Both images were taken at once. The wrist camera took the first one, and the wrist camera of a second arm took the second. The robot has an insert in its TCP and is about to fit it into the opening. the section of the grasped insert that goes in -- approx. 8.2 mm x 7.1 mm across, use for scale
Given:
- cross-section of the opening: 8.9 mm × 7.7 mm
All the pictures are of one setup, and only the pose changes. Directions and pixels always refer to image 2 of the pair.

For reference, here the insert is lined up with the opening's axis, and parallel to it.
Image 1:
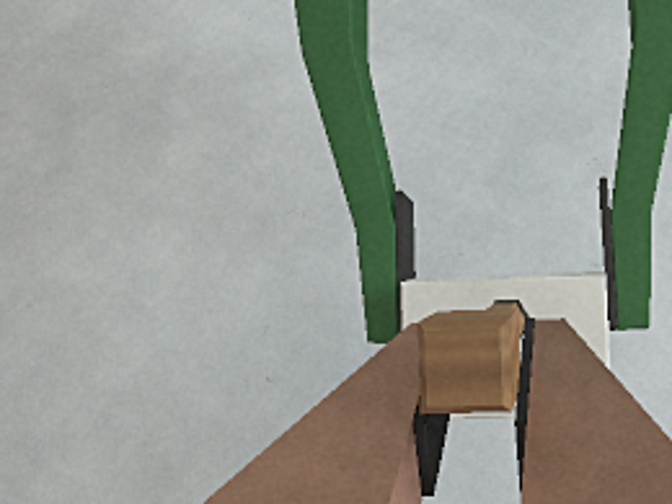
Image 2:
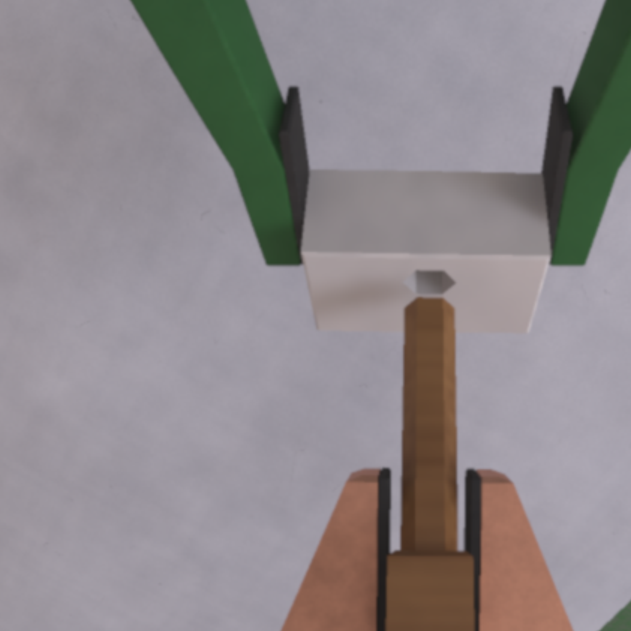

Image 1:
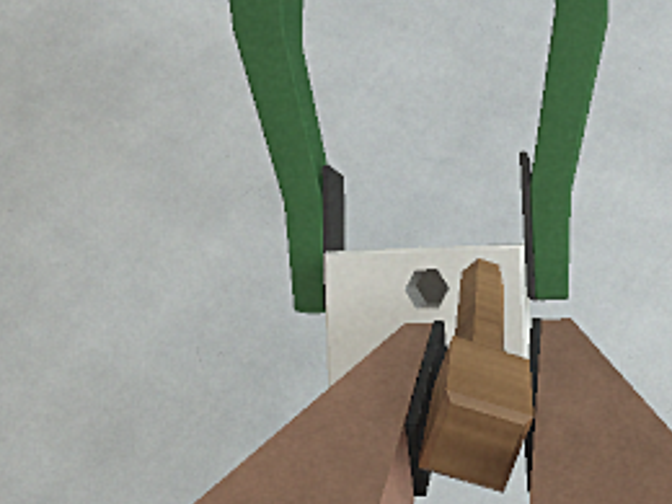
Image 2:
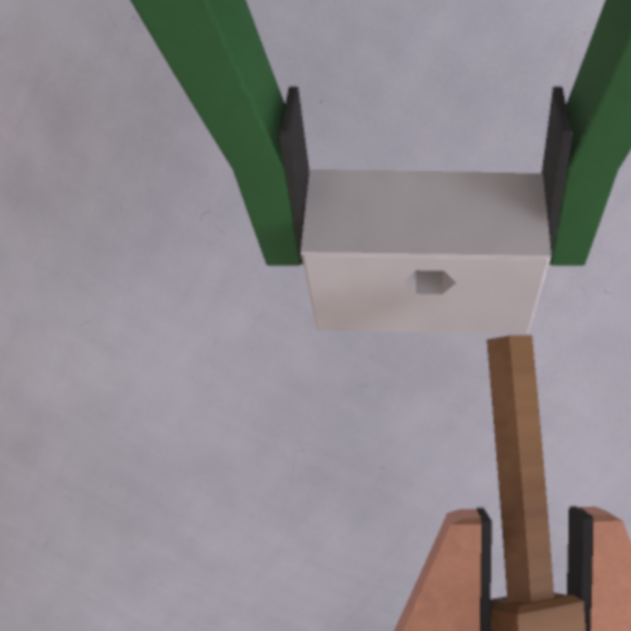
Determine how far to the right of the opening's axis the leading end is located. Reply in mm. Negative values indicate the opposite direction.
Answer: 12.5
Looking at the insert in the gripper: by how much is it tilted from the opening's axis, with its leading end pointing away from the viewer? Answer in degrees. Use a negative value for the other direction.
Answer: -18
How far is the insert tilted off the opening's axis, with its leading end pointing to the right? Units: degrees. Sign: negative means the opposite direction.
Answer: -3
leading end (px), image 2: [509, 339]
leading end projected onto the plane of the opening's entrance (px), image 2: [505, 276]
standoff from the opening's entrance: 11.4 mm

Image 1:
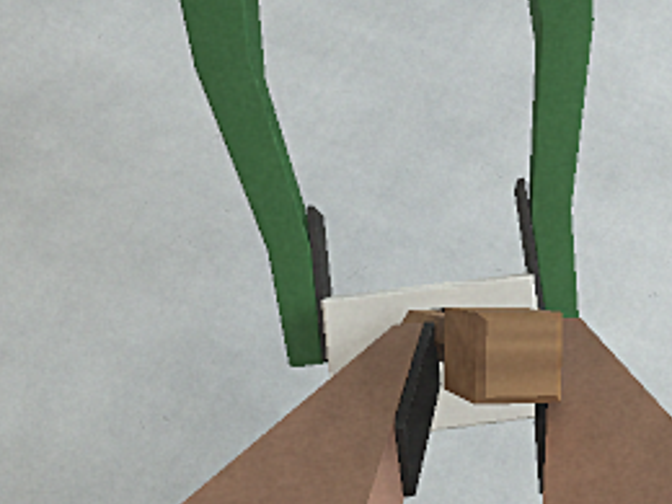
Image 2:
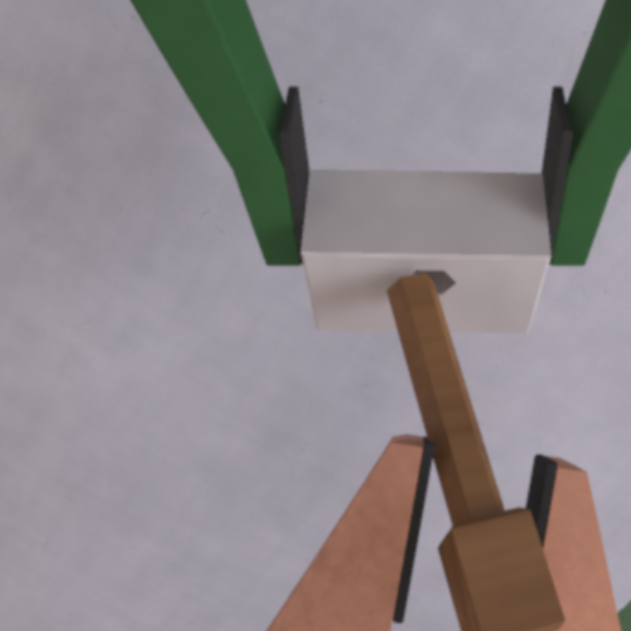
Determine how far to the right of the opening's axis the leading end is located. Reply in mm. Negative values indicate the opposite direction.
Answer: -3.1
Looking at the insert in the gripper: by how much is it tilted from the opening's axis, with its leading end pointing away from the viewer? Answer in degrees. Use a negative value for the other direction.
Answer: -1
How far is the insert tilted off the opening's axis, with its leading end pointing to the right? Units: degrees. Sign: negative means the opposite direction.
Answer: -15
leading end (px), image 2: [410, 286]
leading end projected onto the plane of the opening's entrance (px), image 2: [410, 280]
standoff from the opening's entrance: 1.2 mm

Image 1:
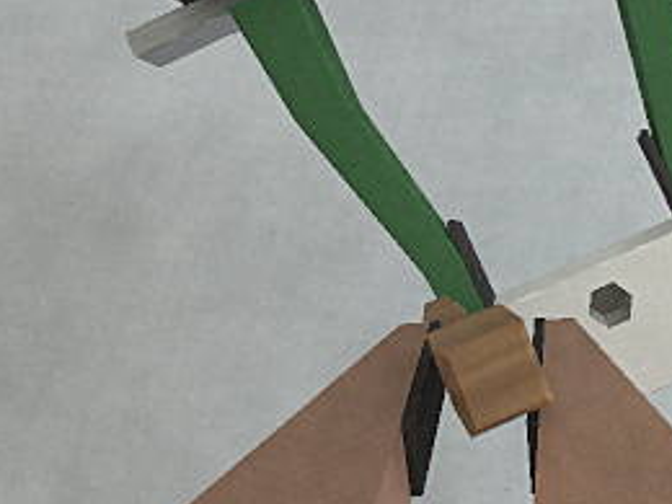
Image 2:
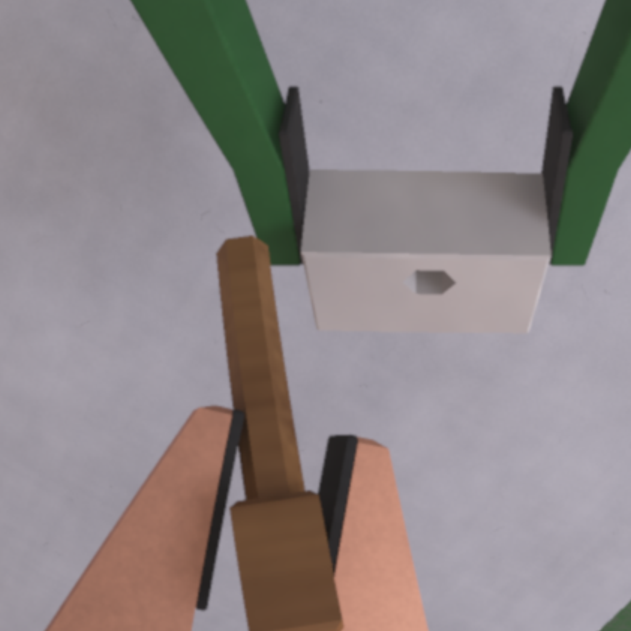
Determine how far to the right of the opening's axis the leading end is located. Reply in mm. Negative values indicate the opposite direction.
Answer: -30.3
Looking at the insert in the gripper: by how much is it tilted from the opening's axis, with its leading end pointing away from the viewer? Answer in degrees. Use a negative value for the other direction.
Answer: 0
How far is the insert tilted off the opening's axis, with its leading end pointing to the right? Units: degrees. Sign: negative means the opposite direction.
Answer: -13
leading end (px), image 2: [241, 249]
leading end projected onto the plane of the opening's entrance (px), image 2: [242, 243]
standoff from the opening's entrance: 1.1 mm

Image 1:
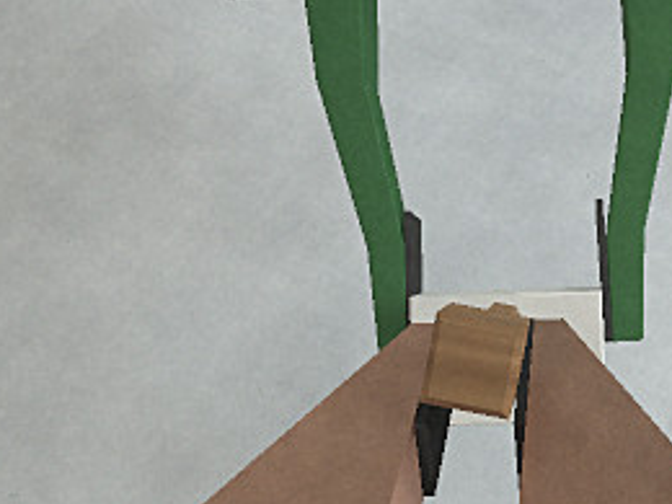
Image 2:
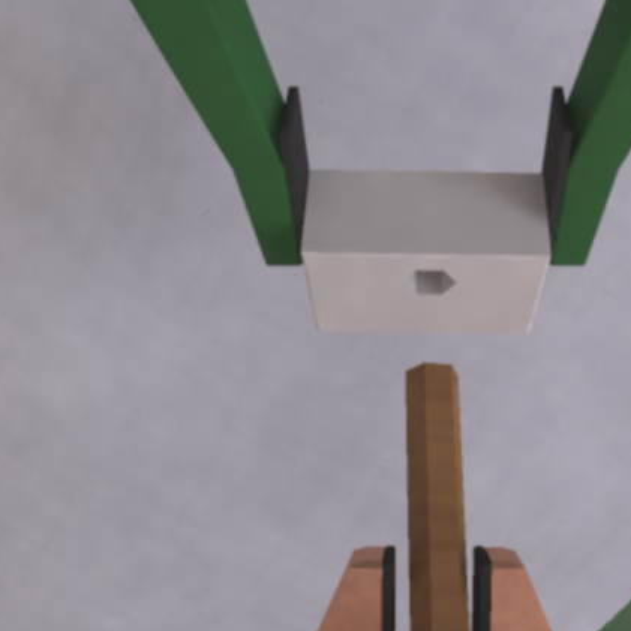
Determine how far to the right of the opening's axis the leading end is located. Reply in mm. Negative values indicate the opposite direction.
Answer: 0.4
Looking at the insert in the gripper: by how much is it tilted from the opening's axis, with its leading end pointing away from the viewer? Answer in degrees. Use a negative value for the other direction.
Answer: 0
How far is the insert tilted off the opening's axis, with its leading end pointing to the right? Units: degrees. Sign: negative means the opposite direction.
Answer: -2
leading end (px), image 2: [431, 373]
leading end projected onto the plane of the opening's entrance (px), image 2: [431, 270]
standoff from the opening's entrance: 18.0 mm

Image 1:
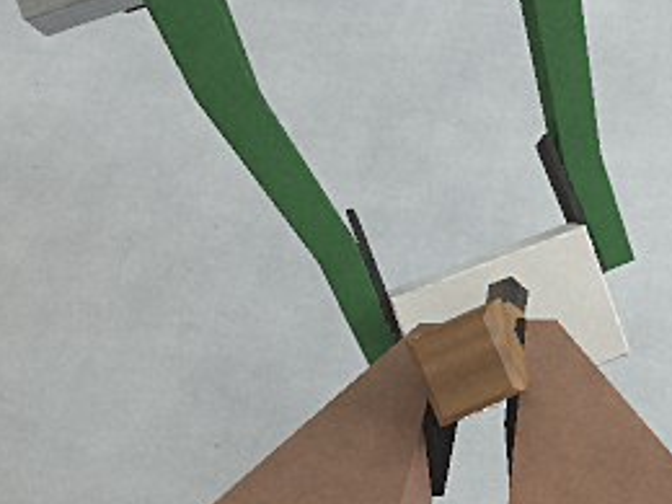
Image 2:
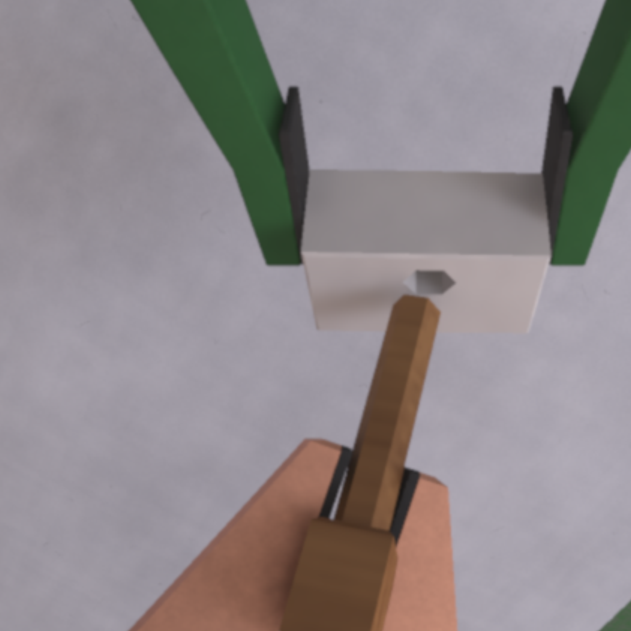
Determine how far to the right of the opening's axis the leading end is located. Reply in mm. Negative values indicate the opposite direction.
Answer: -2.1
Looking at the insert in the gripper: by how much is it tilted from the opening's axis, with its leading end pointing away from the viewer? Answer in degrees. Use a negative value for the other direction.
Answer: 7
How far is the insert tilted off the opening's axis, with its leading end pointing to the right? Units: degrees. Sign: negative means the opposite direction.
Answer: 11
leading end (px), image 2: [416, 308]
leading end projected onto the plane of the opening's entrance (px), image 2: [417, 292]
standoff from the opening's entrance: 3.0 mm
